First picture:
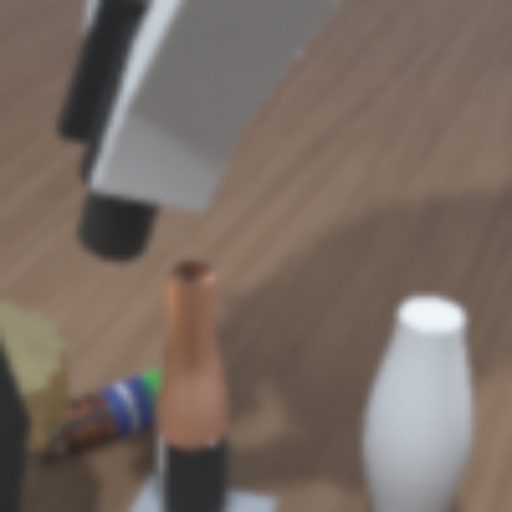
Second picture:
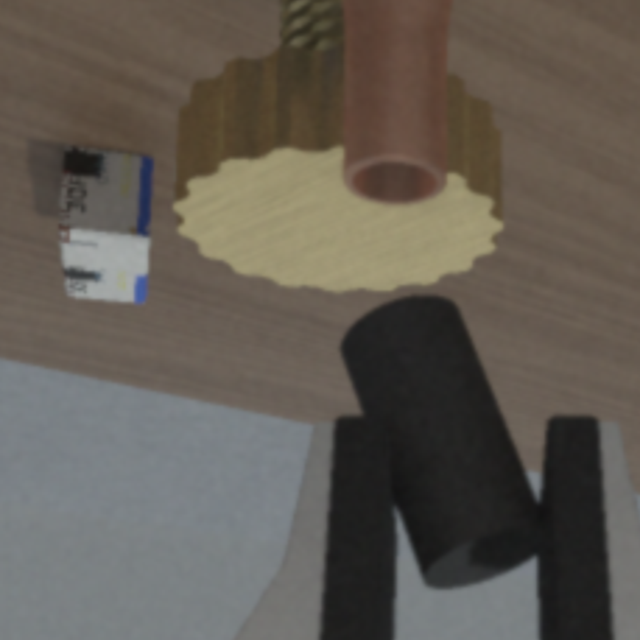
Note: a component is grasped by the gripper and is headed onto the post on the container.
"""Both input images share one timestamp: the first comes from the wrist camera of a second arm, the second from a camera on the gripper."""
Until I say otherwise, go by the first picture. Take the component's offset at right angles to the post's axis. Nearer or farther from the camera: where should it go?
farther

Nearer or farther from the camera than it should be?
nearer

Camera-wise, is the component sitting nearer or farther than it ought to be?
nearer

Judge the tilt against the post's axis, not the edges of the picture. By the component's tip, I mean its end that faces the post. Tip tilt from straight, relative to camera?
17° away from the camera.

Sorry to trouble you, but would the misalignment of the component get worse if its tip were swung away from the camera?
Yes

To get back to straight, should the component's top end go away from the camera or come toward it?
Away

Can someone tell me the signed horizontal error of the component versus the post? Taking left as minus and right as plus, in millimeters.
-16 mm

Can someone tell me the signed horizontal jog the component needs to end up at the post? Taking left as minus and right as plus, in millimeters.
+16 mm

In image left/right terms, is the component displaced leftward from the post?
Yes

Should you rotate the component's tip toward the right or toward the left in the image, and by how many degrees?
Toward the right, 14°

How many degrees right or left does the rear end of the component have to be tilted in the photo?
14° left.

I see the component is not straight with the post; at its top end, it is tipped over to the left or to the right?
It is tipped to the right.
